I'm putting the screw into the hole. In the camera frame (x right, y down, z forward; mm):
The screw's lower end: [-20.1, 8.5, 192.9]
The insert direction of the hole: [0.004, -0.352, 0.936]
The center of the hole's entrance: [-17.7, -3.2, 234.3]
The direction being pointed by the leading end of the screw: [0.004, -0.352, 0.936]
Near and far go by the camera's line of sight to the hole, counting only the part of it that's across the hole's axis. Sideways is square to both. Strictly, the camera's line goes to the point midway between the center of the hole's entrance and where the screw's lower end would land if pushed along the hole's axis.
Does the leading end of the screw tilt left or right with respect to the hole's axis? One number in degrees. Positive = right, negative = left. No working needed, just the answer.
0.0
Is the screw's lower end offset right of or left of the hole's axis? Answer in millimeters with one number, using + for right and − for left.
-3
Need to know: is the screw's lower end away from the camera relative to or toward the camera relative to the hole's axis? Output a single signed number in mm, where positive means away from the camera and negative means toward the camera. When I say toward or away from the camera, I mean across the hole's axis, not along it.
-3
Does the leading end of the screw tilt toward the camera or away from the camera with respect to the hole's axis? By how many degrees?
0.0°
